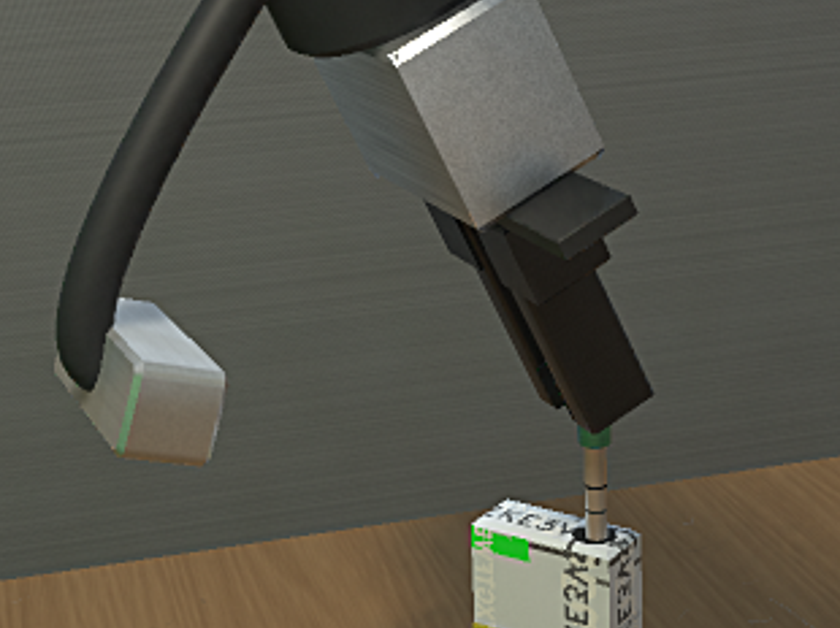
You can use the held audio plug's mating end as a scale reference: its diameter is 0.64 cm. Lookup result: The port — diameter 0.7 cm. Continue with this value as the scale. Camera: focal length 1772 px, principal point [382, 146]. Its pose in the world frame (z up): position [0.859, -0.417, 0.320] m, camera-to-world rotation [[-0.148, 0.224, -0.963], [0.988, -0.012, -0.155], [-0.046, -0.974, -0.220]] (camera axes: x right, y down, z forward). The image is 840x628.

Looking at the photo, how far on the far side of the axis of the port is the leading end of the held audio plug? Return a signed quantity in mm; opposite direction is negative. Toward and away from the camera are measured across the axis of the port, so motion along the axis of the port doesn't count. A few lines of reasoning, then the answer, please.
Lower end at [596, 539], port at [594, 534]
Gap along the axis ≈ 0.1 mm
Pushed straight in, it lands at [596, 539]
Its miss has a component of 4.6 px nearer to the camera
Scale that way ≈ 1.51 px/mm
Offset = 4.6 / 1.51 = 3.0 mm
So: -3.0
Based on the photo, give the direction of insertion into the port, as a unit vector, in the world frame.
[0.00, 0.00, -1.00]
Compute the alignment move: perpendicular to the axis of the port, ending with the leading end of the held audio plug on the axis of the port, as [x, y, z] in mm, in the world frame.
[-3.0, -0.8, 0.0]
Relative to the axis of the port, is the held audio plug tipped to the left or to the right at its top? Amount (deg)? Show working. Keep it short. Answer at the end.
Lower end at [596, 539]
30 mm back along its center line: [594, 441]
If it were straight, that would be at [594, 441]
The difference has a component of 0.0 px to the left
At about 3.53 px/mm, that's 0.0 / 3.53 = 0.0 mm
Its top leans asin(0.0 / 30) = 0° that way
So: 0°
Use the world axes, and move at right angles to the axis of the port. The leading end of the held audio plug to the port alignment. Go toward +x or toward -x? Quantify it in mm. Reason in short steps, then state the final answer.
Move to the right ≈ -0.7 mm, along [-0.04, 1.00, 0.00]
Move further from the camera ≈ 3.0 mm, along [-1.00, -0.04, 0.00]
x: -0.7 × -0.04 + 3.0 × -1.0 = -3.0 mm
So: 3.0 mm -x
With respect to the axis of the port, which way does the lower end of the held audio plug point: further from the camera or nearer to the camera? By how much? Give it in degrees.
0°
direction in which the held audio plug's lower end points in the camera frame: [0.05, 0.97, 0.22]
